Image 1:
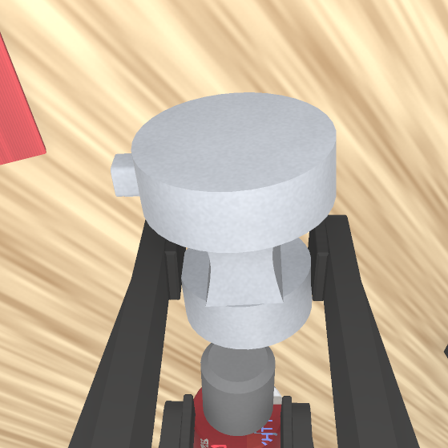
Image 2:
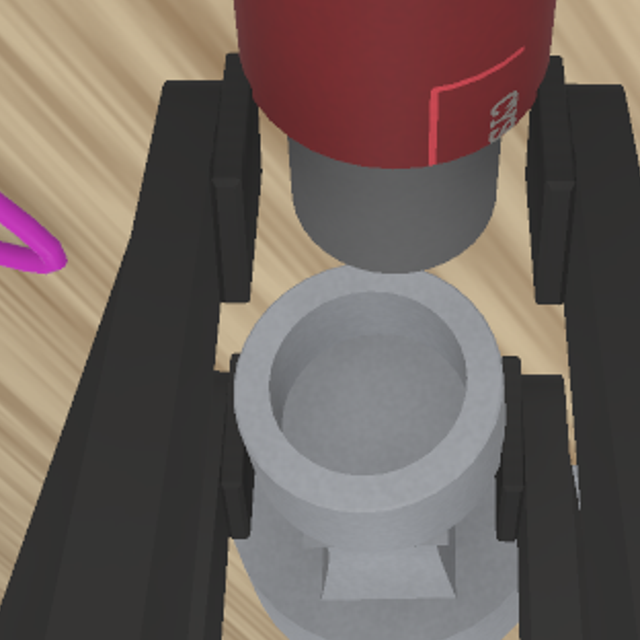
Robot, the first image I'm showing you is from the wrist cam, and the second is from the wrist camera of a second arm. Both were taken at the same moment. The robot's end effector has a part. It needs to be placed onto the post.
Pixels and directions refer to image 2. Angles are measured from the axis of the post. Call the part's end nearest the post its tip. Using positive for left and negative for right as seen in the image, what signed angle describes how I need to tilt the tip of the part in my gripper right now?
-5°
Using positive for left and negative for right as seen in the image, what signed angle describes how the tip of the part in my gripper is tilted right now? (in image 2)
5°
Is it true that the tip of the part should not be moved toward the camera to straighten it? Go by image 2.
Yes
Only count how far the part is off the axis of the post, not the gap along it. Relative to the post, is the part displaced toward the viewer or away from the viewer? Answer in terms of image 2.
Toward the viewer
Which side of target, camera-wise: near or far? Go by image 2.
Near.
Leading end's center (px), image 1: (249, 303)
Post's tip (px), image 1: (238, 357)
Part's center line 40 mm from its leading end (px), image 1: (234, 148)
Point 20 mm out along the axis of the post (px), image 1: (237, 303)
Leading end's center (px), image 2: (367, 380)
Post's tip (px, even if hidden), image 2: (394, 199)
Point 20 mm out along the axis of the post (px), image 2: (393, 309)
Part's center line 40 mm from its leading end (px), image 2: (396, 516)
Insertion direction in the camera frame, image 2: [0.03, -0.61, -0.79]
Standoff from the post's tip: 25.4 mm
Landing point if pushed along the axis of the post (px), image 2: (365, 246)
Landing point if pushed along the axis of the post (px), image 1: (248, 374)
